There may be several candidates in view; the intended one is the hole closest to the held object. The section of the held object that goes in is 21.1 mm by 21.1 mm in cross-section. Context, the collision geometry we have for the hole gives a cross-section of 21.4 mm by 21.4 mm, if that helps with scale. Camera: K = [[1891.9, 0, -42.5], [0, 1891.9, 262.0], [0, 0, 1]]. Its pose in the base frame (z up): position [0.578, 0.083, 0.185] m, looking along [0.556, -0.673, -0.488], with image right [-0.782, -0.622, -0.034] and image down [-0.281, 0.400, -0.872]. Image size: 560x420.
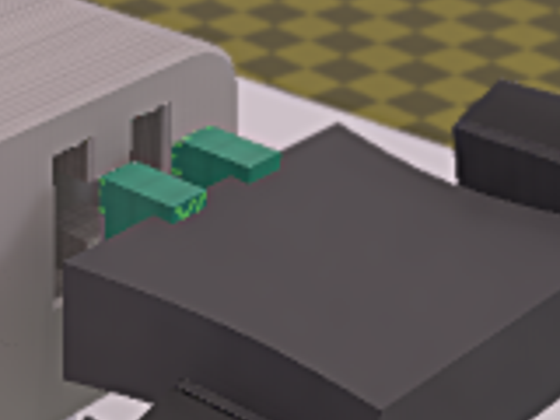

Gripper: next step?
It's lined up and straight, so slide it straight in.
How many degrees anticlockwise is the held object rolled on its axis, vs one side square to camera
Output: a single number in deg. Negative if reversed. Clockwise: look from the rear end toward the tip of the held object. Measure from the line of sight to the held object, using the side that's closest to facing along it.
35
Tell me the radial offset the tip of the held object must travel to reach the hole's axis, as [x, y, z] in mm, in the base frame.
[0.0, 0.0, 0.0]
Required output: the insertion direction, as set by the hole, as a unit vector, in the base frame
[0.99, -0.14, 0.00]
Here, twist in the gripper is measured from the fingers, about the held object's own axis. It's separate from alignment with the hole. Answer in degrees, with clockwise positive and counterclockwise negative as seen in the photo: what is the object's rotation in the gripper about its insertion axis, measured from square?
+15°
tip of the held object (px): (150, 220)
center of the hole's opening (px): (113, 204)
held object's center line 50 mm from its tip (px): (475, 359)
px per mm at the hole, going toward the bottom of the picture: 7.4
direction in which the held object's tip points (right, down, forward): [-0.69, -0.34, 0.65]
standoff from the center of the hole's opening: 6.7 mm
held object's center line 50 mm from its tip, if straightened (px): (475, 358)
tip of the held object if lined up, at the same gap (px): (150, 220)
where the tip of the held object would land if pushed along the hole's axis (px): (113, 204)
